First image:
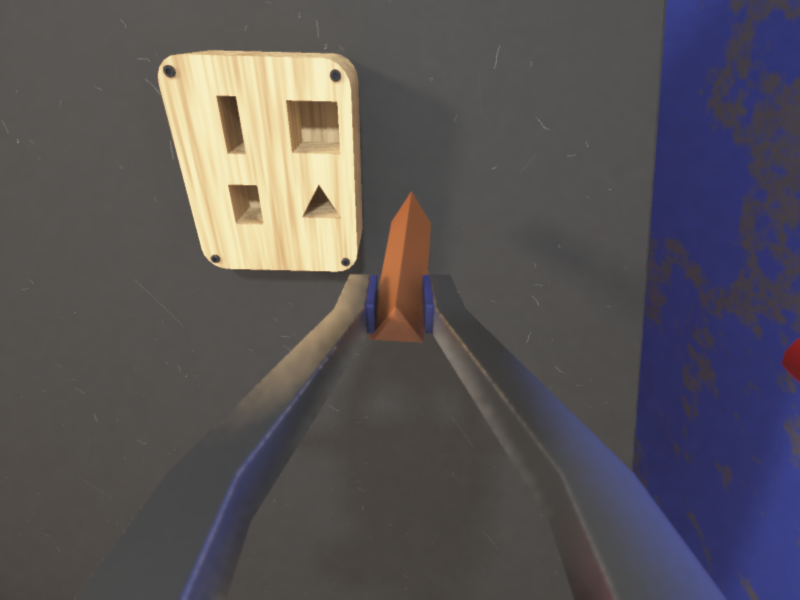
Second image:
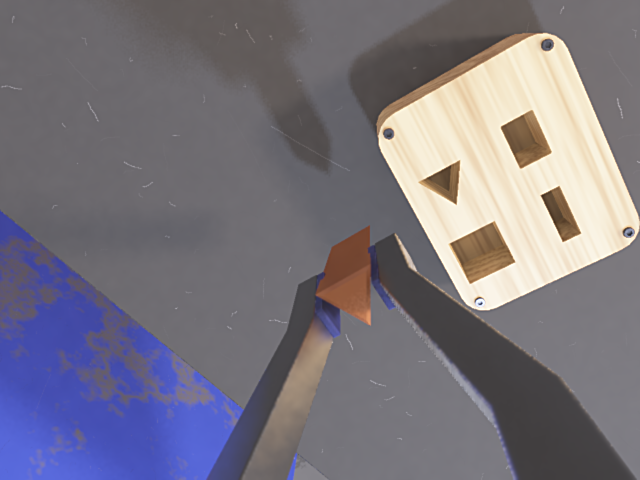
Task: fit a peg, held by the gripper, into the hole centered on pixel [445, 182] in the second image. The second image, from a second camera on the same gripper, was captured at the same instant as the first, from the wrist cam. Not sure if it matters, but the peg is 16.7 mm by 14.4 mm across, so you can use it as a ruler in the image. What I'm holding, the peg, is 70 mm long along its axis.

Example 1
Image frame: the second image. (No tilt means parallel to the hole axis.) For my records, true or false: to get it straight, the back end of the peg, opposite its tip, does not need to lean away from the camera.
False
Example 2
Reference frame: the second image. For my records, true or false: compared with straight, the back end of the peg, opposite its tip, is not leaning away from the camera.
True
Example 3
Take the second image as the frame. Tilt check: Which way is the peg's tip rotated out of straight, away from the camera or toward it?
The tip is rotated 10° away from the camera.
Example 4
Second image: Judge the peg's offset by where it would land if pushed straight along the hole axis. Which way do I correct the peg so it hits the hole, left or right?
right
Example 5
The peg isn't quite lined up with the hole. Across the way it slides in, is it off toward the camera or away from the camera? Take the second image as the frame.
away
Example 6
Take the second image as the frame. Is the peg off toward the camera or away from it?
away
